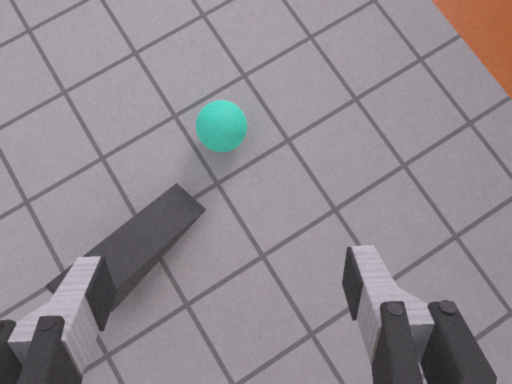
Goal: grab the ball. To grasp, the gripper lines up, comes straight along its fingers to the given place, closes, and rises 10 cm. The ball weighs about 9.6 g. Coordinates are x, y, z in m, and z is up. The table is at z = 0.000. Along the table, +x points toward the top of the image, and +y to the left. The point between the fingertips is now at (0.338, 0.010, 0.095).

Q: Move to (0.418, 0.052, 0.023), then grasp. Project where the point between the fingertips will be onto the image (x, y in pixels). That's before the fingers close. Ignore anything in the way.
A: (166, 130)

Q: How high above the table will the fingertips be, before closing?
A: 0.023 m

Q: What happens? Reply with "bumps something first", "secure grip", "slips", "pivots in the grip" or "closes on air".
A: bumps something first
